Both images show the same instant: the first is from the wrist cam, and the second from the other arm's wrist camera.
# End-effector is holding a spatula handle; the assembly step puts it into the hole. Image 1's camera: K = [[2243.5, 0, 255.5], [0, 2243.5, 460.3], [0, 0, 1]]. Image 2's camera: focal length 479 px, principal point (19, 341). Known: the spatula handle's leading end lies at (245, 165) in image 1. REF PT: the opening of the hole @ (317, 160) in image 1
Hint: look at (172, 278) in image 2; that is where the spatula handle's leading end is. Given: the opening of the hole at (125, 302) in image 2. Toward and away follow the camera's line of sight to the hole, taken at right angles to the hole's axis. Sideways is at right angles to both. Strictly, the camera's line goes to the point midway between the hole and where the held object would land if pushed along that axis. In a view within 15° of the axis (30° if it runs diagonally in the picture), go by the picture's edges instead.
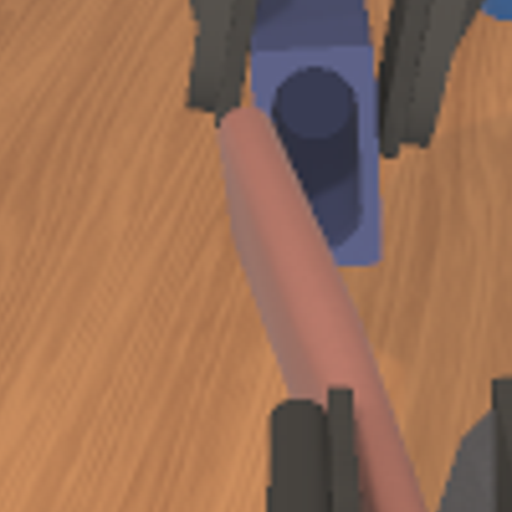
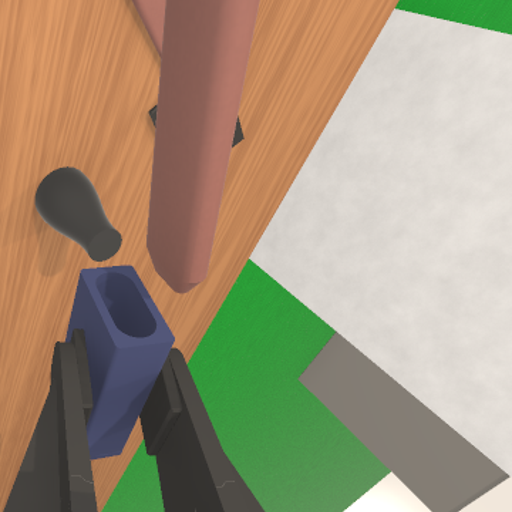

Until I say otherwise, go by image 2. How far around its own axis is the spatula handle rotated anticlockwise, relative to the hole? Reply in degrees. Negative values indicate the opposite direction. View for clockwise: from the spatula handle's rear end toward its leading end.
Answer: 4

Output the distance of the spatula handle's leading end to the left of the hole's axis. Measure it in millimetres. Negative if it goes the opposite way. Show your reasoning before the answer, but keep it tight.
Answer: Leading end at (172, 278), hole at (125, 302)
Gap along the axis ≈ 6.3 mm
Pushed straight in, it lands at (160, 306)
Its miss has a component of 35.0 px to the right
Scale that way ≈ 5.85 px/mm
Offset = 35.0 / 5.85 = 6.0 mm
Answer: -6.0
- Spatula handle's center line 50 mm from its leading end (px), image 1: (365, 463)
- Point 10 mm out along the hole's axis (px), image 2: (140, 257)
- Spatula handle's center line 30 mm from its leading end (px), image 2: (198, 80)
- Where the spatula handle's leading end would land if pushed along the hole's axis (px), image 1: (246, 144)
